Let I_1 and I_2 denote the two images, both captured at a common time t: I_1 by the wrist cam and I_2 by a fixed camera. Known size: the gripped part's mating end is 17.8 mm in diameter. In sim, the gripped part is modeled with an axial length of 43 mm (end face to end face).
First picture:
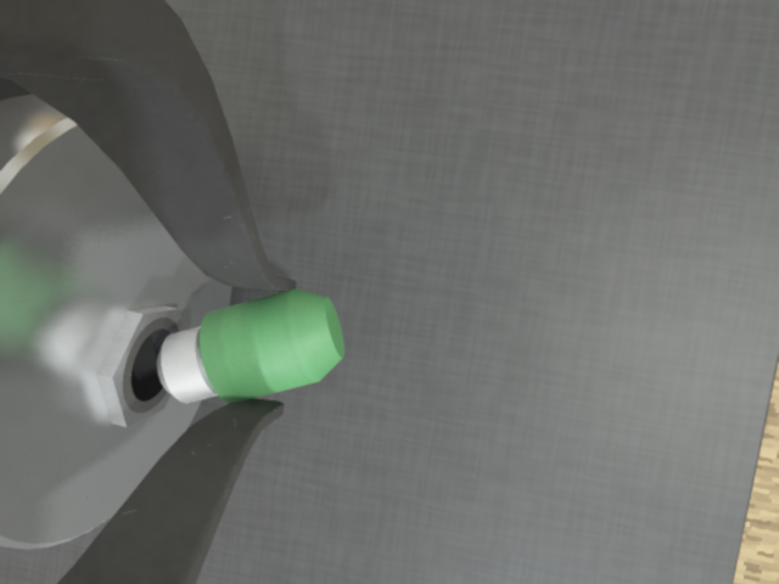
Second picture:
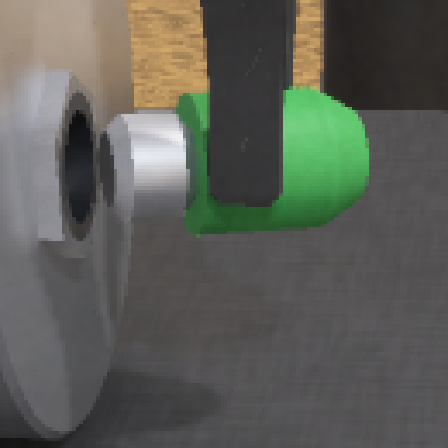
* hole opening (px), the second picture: (79, 166)
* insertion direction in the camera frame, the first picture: [-0.98, -0.18, 0.11]
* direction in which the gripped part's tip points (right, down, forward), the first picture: [-0.96, 0.26, 0.07]
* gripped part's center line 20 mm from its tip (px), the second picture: (224, 163)
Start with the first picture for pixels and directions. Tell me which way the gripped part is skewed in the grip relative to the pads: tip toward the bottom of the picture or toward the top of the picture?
down
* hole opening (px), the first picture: (154, 364)
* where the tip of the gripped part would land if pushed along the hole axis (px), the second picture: (78, 168)
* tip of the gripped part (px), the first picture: (171, 370)
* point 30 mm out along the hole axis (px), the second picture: (259, 170)
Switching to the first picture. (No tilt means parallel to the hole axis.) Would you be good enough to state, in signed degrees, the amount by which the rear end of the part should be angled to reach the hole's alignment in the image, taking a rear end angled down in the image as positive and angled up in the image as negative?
+25°
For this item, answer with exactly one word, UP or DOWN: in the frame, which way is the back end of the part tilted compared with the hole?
UP
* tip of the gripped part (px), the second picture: (106, 169)
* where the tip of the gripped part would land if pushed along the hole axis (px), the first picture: (154, 366)
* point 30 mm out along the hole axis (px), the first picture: (267, 388)
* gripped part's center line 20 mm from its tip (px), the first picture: (246, 350)
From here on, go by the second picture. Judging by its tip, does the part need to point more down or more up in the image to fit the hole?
up
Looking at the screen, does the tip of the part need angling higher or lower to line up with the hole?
Higher
